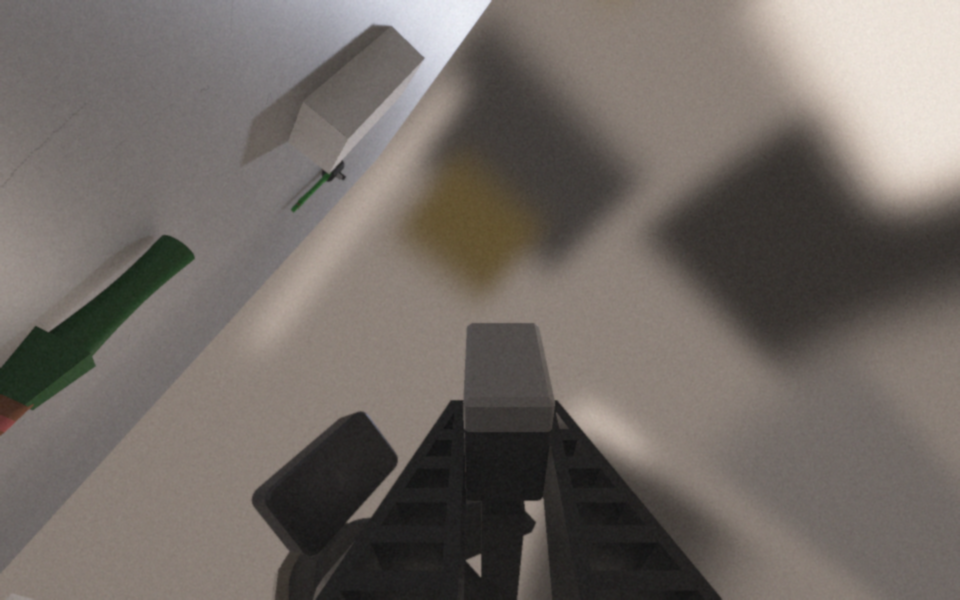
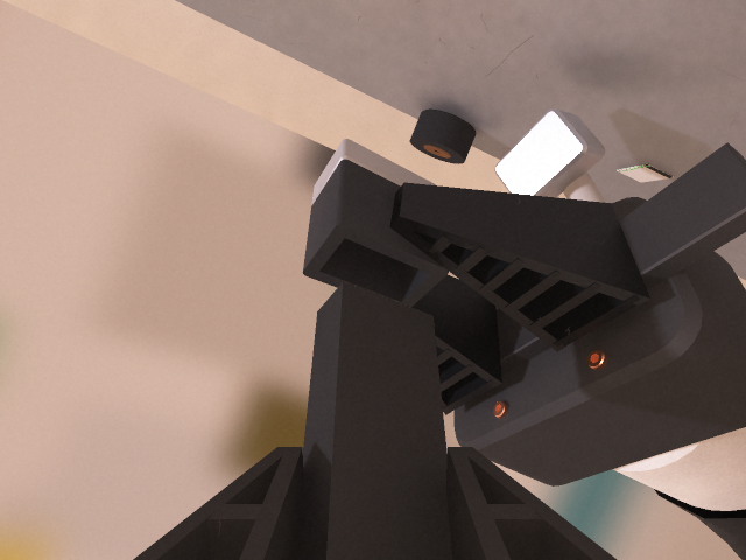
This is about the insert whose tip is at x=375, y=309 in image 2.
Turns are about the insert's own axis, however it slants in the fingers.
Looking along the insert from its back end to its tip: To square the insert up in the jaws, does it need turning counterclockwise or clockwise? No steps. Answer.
Counterclockwise
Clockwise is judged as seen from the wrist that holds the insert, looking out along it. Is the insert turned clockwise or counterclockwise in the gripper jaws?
Clockwise
